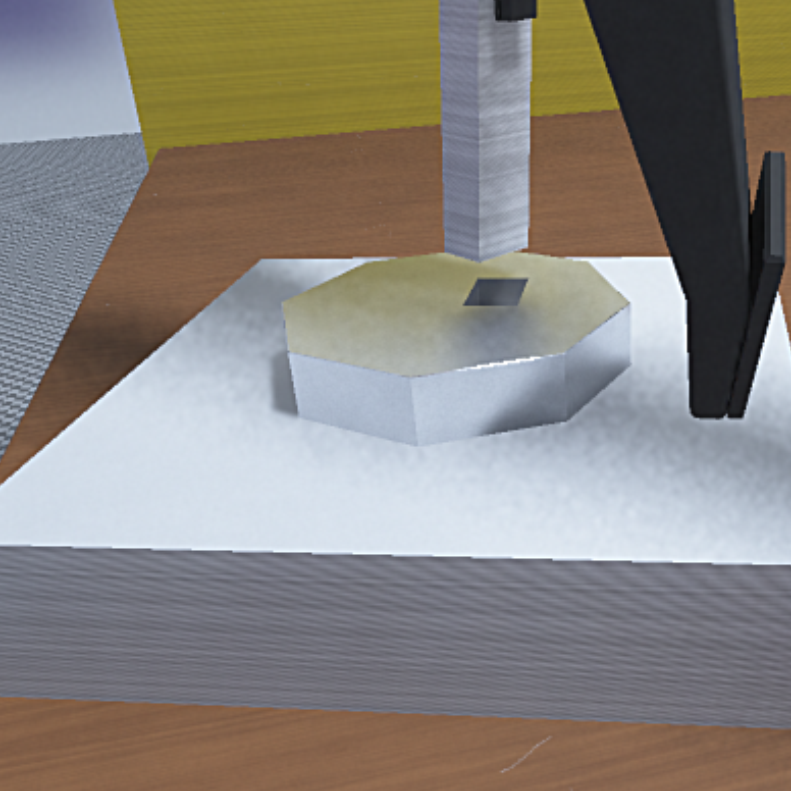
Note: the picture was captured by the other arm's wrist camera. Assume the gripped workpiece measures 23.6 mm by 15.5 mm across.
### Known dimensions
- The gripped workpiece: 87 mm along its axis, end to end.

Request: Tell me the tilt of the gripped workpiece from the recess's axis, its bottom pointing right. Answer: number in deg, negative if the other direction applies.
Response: -4.1
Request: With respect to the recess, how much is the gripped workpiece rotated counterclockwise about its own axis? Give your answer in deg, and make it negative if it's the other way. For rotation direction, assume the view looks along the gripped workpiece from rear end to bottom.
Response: -32.6
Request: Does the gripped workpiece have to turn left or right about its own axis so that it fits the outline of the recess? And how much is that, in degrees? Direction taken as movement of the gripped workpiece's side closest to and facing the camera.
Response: 32.6° right
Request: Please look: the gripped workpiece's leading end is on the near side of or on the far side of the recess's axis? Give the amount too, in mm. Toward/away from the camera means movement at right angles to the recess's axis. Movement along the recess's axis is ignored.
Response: 10 mm to the far side
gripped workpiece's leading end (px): (486, 249)
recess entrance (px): (496, 291)
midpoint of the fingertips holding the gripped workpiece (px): (488, 17)
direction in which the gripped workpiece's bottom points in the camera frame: [-0.04, 0.90, 0.43]
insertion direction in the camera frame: [0.04, 0.90, 0.43]
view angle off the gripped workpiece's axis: 72.4°
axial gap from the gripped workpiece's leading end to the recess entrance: 11 mm
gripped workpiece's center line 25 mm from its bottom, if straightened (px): (480, 174)
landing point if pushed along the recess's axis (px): (489, 281)
